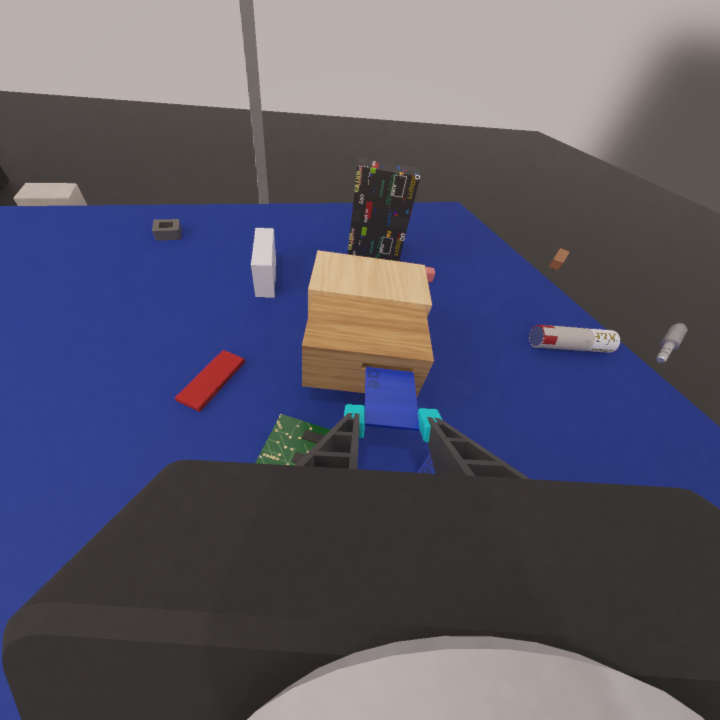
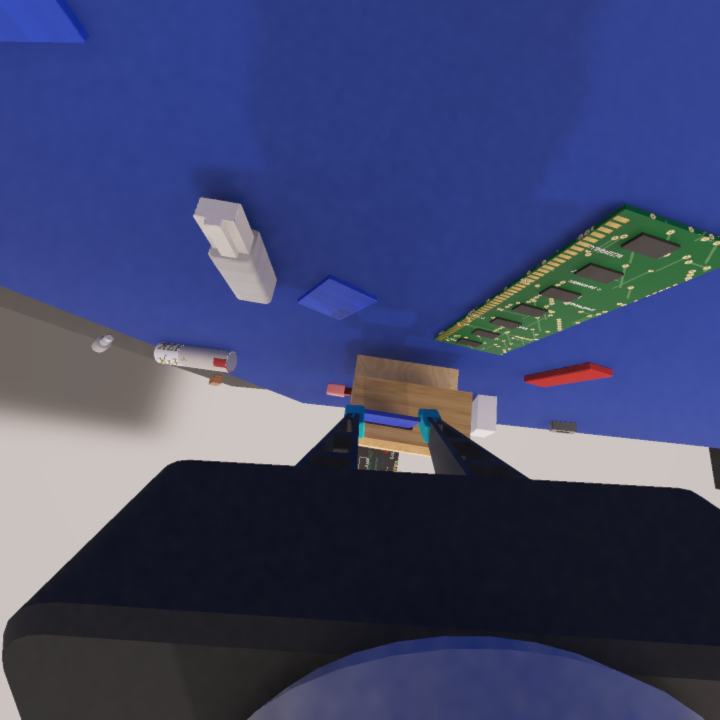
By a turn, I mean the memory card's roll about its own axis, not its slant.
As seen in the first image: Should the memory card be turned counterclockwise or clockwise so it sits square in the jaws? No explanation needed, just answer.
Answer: counterclockwise

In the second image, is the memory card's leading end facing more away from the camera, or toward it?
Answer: away
